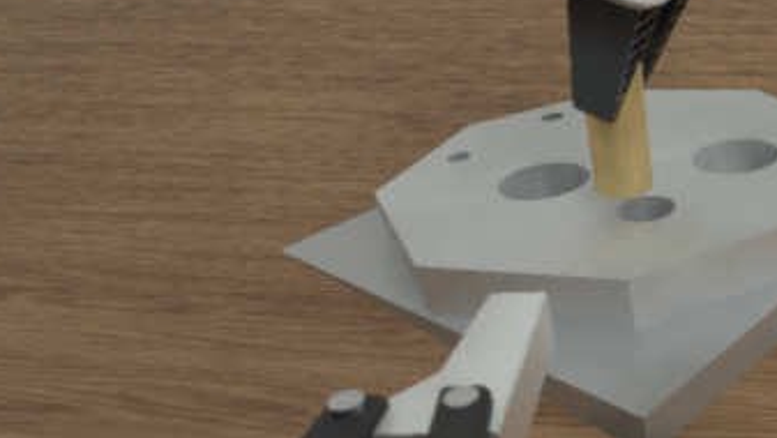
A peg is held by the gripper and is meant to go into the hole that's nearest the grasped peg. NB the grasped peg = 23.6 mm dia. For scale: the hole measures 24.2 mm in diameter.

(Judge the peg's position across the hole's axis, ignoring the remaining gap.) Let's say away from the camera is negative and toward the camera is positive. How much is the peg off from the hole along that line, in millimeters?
-5.9 mm
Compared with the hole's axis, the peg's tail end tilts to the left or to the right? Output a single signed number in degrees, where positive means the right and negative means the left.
2
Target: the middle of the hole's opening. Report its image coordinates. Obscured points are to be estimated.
(646, 208)
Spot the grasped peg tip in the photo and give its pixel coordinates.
(624, 186)
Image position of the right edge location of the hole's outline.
(675, 204)
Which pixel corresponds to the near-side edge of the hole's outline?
(648, 221)
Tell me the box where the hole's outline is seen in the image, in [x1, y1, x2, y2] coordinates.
[616, 195, 675, 221]
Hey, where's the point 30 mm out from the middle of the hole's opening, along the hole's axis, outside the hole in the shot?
(636, 139)
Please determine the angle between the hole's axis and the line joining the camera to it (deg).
65 deg
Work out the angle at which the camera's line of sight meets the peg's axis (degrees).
66 deg
